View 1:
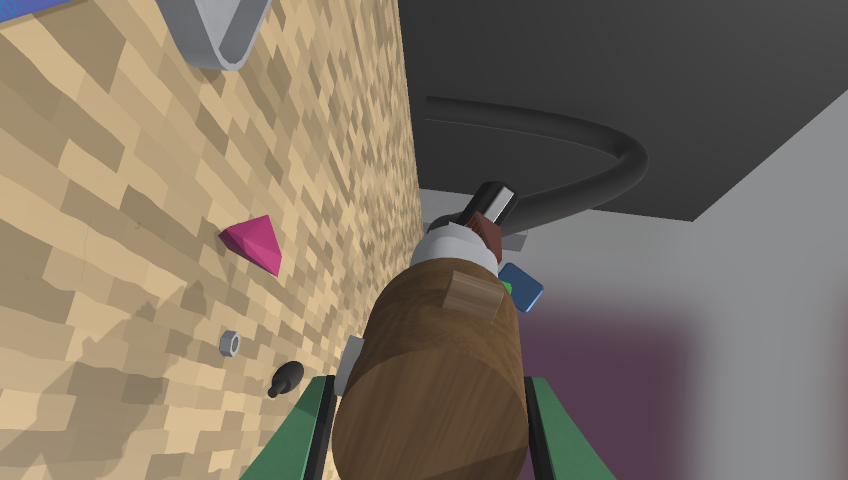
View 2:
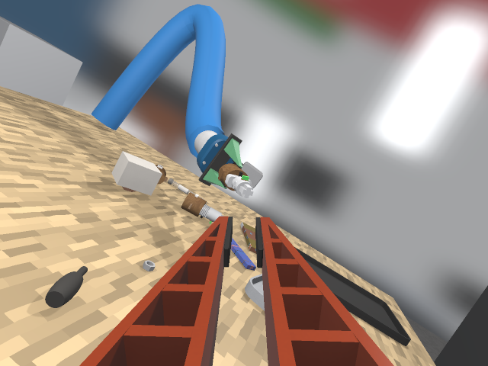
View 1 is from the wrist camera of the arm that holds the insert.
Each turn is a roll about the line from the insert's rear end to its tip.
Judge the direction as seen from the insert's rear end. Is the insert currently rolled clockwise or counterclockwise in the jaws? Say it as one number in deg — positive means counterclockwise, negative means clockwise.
-17.5

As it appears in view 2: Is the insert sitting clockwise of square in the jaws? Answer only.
No

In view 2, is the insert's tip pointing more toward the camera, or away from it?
Toward
